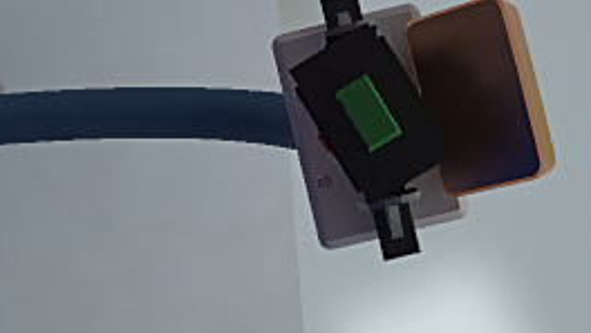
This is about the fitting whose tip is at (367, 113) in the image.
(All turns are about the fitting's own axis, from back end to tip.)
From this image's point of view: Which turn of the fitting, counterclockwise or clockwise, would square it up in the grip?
Clockwise

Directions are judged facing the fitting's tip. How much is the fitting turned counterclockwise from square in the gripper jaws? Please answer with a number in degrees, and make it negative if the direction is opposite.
17.4

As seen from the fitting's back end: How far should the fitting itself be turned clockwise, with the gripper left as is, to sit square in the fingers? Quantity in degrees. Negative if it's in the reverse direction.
-17.4

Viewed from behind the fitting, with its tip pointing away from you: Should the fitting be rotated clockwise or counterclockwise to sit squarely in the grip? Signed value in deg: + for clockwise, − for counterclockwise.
-17.4
